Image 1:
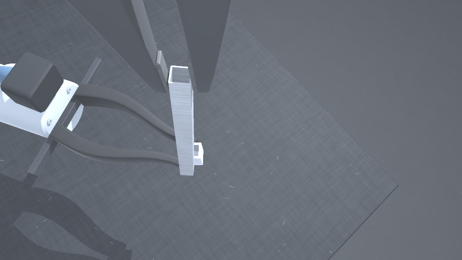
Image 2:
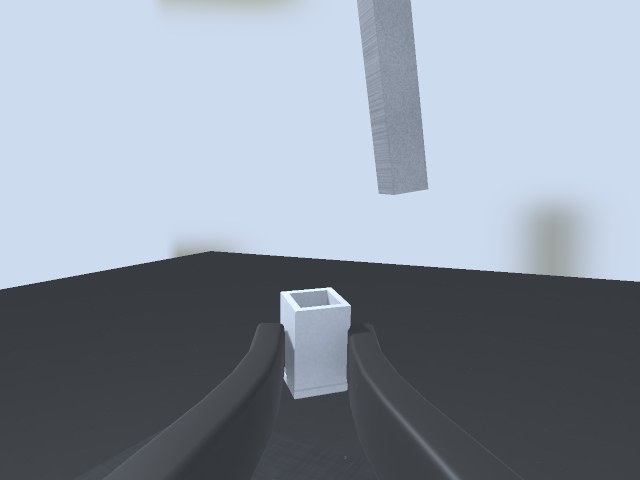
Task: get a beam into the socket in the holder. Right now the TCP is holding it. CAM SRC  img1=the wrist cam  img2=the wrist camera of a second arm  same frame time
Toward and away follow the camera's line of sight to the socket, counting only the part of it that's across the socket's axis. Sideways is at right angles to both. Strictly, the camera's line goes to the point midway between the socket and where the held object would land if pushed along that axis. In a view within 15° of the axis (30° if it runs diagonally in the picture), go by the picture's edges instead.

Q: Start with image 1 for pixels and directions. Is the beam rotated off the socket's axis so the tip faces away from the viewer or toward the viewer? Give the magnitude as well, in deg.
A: toward, 4°

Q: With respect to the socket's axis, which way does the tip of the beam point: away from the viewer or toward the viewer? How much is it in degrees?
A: toward, 4°

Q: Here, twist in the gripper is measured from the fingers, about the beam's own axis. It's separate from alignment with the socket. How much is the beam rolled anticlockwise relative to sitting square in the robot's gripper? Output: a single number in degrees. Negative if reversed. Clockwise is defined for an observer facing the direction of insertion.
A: -1

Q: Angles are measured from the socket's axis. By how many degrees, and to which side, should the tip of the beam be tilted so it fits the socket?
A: 9° to the right

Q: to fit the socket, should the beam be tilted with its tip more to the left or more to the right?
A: right

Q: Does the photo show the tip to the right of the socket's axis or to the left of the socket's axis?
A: left

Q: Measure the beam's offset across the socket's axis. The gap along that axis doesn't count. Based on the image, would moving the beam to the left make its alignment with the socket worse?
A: Yes

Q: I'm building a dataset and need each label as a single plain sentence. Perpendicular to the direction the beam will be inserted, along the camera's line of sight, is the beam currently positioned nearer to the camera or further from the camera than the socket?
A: It is positioned nearer to the camera.

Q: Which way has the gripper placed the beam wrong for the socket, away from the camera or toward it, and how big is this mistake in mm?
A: Toward the camera, 21.5 mm.

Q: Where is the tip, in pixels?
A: (187, 169)

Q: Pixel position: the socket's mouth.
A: (192, 150)

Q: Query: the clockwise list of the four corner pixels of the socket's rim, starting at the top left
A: (186, 144), (198, 144), (198, 156), (186, 156)

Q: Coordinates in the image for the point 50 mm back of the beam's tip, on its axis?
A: (185, 139)

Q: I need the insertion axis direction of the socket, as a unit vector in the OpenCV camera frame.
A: [0.00, 0.36, 0.93]

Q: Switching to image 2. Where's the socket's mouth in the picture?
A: (314, 298)

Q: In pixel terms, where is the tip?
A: (402, 191)

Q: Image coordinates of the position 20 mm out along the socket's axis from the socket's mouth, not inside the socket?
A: (316, 222)

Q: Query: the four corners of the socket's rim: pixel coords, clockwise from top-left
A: (289, 293), (327, 290), (341, 303), (300, 307)

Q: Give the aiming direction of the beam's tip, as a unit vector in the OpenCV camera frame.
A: [0.13, 0.98, 0.17]

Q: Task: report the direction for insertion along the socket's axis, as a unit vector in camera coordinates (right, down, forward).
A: [-0.02, 0.97, 0.23]

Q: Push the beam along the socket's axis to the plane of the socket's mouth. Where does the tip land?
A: (396, 290)

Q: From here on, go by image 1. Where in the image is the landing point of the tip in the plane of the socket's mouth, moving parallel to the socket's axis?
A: (191, 176)

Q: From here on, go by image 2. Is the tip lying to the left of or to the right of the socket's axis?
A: right

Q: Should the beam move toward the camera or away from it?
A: toward

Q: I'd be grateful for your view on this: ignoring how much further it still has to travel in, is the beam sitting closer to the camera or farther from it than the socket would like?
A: farther
